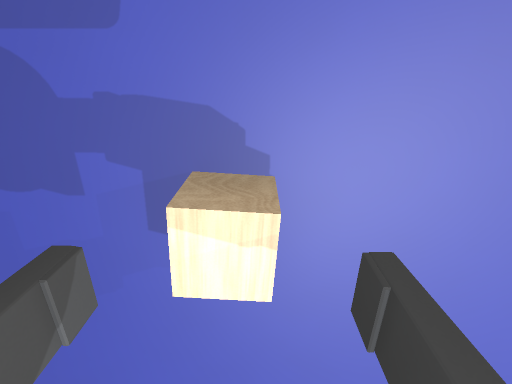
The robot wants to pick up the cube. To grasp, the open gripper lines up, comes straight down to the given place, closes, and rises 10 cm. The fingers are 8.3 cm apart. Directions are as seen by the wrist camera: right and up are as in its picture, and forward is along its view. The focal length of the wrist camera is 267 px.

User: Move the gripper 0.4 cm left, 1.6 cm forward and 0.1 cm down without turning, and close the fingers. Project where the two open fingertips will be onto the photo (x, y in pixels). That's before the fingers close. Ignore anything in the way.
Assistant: (106, 266) and (328, 271)

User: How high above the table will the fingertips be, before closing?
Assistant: 4.8 cm

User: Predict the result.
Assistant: The fingers miss it, and close on air.
